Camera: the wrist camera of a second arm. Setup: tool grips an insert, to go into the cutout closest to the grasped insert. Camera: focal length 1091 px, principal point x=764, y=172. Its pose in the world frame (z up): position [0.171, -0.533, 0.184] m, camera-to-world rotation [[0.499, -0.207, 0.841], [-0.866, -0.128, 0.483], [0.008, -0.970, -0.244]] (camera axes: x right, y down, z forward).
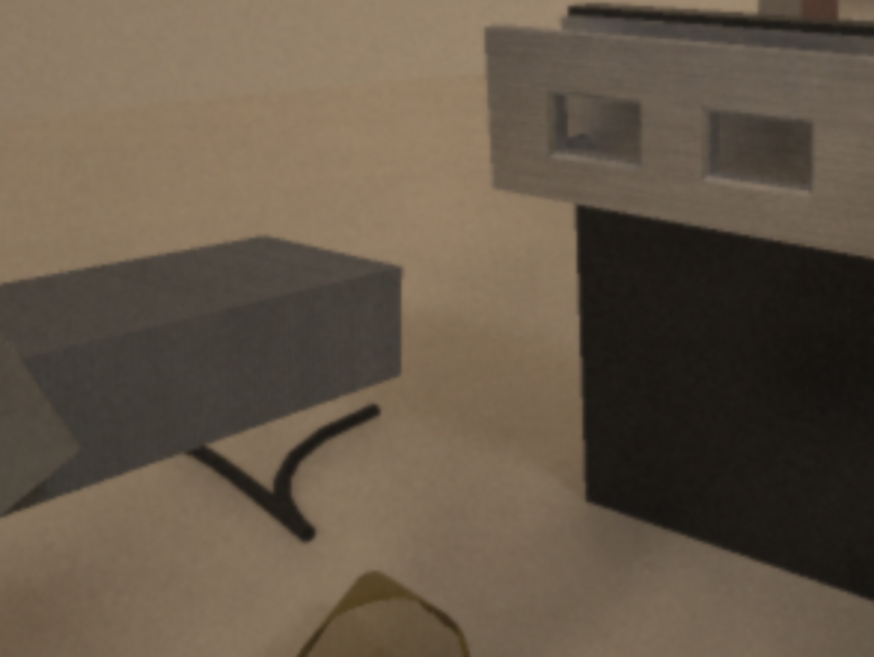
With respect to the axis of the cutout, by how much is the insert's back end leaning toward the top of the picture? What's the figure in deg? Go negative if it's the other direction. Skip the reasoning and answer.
5
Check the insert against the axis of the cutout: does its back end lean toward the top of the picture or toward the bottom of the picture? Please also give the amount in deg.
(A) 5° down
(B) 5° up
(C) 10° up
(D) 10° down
B
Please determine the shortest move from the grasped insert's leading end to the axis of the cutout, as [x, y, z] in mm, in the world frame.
[0.0, 1.7, -1.8]
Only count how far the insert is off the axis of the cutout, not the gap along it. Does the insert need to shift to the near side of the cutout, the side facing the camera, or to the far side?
far
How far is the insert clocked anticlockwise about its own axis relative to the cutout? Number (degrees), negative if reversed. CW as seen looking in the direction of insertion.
0
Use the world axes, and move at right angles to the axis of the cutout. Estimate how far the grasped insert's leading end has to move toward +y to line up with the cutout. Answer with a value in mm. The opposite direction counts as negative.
1.7
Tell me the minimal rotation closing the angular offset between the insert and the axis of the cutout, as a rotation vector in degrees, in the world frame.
[0, -6, -1]
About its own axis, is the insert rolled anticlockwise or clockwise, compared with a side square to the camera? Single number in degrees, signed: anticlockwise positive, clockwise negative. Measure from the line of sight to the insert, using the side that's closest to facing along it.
-20
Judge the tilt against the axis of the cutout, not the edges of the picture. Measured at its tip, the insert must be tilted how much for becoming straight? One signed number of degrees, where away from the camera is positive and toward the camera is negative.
-4°
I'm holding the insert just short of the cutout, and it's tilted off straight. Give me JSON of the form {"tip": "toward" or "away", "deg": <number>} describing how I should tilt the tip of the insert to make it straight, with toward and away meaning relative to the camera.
{"tip": "toward", "deg": 4}
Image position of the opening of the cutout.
x=755, y=152
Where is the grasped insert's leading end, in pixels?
x=330, y=303
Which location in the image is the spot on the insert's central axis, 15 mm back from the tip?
x=196, y=338
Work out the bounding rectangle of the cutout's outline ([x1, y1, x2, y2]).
[705, 113, 808, 192]
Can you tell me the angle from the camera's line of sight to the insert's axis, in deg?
52
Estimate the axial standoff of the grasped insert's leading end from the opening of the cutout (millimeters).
89.6
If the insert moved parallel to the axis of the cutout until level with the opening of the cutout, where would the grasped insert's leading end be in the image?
x=763, y=143
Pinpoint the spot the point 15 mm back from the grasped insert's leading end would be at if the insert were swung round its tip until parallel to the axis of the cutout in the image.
x=194, y=353
